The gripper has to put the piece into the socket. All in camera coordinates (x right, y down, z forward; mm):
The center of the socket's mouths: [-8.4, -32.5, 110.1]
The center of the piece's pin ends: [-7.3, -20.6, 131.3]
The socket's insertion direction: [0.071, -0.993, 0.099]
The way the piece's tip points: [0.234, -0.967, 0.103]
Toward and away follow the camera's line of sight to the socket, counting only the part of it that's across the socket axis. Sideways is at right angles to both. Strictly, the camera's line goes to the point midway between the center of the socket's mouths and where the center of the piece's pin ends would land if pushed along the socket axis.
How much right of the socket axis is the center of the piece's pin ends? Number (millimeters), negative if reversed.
4
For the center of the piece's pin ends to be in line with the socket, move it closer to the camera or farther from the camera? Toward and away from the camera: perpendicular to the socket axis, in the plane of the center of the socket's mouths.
Closer
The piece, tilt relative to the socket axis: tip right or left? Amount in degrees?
Right, 9 deg
